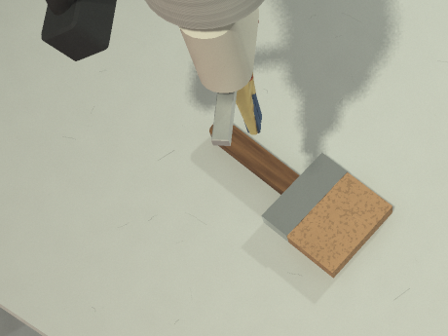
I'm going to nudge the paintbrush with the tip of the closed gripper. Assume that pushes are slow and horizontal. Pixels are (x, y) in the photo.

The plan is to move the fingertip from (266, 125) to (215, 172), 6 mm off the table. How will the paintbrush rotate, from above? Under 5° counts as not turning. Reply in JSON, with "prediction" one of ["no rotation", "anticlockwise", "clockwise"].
{"prediction": "anticlockwise"}
